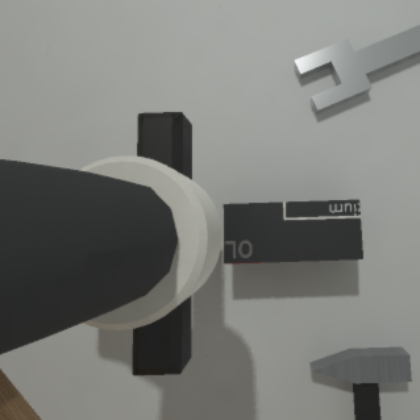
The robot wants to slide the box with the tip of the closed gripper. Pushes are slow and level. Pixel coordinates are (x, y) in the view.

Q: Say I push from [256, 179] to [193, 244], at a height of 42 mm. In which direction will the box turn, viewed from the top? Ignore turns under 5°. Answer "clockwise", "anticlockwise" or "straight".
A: anticlockwise
